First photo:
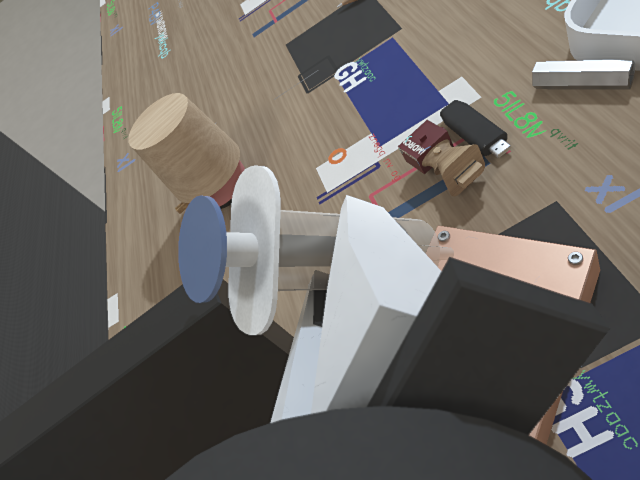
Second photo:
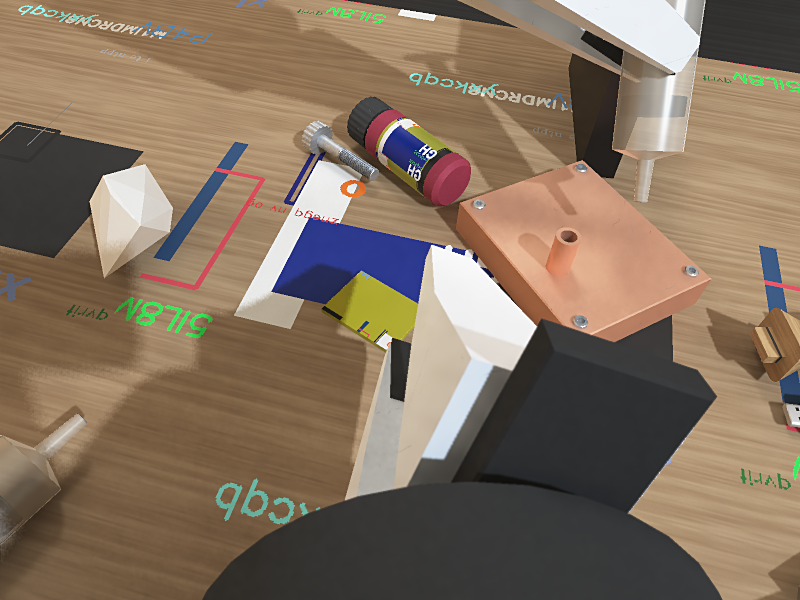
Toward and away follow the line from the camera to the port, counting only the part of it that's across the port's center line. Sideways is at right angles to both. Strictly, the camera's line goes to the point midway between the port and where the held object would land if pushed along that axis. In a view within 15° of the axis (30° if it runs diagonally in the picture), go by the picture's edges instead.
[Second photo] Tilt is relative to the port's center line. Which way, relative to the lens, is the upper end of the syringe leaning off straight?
Away from the lens
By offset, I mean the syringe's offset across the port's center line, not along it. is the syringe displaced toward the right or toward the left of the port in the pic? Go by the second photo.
toward the right
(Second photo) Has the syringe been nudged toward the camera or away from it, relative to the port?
Away from it
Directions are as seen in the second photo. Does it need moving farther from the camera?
No.
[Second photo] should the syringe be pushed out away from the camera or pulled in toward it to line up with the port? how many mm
pulled in toward the camera, 17.8 mm
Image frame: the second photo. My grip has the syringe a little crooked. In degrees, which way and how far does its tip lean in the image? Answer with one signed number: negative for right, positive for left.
-15°
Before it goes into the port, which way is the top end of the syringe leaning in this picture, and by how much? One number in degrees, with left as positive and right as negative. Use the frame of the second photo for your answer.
15°
